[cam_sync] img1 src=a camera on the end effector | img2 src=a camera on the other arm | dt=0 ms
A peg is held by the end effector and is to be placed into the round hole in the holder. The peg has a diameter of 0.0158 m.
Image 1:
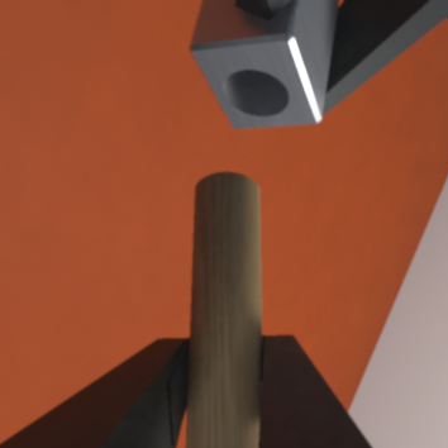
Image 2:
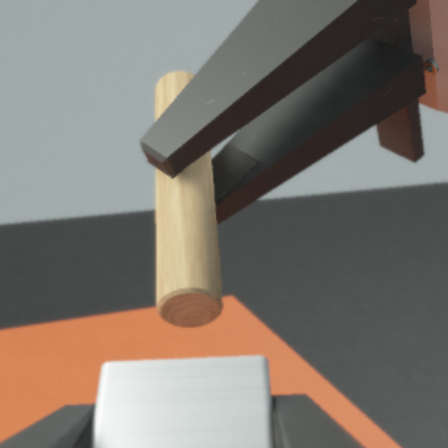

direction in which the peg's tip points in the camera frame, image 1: [-0.04, -0.92, 0.39]
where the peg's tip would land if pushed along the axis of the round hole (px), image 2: (187, 409)
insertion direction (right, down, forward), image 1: [0.14, -0.91, 0.38]
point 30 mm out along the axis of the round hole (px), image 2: (187, 303)
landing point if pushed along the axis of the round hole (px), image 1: (248, 93)
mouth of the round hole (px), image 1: (256, 94)
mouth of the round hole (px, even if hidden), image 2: (183, 403)
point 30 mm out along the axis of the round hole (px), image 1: (236, 190)
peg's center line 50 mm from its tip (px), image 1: (225, 389)
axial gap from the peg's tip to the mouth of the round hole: 30 mm
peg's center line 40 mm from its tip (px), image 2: (185, 193)
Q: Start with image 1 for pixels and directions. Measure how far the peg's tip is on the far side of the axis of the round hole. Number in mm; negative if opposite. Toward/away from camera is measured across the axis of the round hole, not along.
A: 0
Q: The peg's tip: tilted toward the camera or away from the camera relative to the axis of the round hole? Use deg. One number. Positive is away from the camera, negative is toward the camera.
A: 2
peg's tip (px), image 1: (227, 188)
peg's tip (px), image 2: (190, 311)
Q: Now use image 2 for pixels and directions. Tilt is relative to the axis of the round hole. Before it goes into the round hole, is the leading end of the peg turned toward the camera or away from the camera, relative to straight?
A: away
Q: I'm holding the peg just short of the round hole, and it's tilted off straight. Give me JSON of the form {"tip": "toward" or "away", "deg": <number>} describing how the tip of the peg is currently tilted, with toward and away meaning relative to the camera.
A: {"tip": "away", "deg": 9}
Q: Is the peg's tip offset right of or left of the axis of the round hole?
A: right
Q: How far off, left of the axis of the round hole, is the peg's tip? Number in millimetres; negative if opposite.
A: -1
